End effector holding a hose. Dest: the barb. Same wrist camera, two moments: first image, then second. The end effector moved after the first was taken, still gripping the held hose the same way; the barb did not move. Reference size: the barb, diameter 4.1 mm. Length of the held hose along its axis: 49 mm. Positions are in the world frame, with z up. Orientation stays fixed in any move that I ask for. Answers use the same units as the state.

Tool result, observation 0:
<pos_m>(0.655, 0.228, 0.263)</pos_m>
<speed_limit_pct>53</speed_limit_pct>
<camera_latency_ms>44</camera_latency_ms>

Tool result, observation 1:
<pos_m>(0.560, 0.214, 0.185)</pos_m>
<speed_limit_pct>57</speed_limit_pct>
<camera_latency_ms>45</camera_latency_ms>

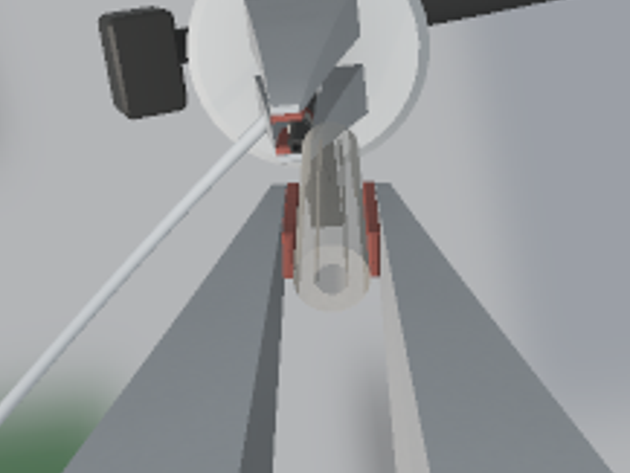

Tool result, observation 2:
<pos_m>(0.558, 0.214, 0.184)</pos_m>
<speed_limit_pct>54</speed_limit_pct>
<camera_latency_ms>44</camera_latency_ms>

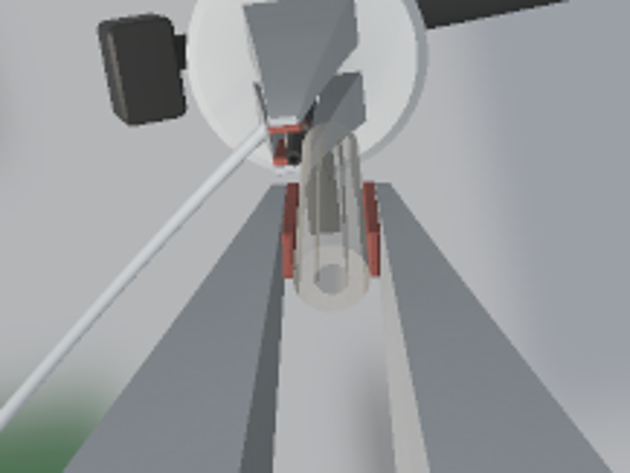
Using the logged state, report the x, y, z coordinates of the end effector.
(0.558, 0.214, 0.184)

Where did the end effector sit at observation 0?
(0.655, 0.228, 0.263)
